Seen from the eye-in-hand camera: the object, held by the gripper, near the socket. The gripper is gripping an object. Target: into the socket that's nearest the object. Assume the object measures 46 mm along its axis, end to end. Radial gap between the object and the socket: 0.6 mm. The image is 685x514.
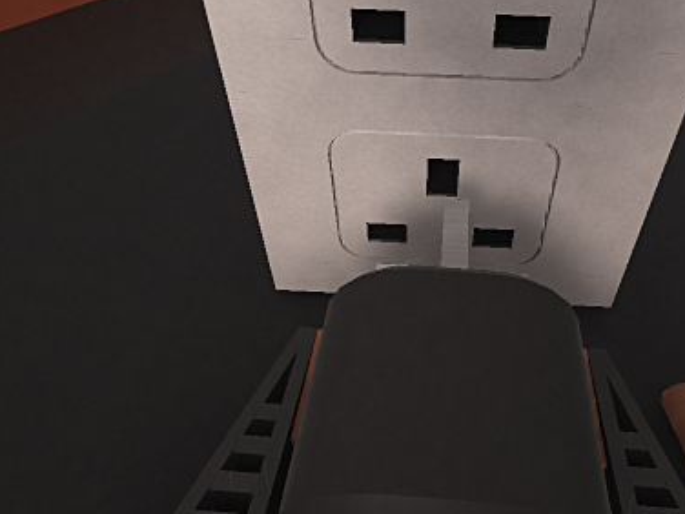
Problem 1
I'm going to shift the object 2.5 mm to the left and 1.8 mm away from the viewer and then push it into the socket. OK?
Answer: Yes. It's already straight, so go ahead.
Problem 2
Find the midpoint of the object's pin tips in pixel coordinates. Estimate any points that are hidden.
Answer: (453, 240)
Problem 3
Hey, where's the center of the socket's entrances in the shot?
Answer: (441, 204)
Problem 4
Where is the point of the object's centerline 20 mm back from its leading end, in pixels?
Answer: (449, 350)
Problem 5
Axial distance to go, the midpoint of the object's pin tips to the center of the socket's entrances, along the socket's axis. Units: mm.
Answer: 9.8 mm
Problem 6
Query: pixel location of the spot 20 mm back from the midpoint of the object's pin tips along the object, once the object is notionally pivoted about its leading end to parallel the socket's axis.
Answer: (452, 351)
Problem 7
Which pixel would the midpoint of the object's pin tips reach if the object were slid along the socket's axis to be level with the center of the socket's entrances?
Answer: (454, 199)
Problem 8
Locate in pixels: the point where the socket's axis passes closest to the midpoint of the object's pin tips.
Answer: (439, 246)
